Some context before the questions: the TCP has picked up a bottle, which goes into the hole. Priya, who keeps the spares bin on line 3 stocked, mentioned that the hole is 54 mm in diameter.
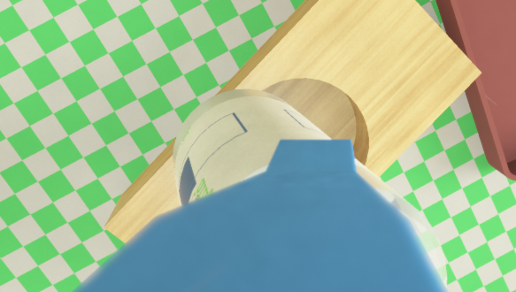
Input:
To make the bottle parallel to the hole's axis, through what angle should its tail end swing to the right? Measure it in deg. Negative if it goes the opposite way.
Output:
-9
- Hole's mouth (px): (301, 146)
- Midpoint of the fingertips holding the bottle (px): (316, 267)
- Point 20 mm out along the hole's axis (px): (307, 161)
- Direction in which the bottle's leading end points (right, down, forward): [-0.31, -0.25, 0.92]
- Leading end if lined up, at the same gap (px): (303, 151)
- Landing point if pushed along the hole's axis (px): (243, 150)
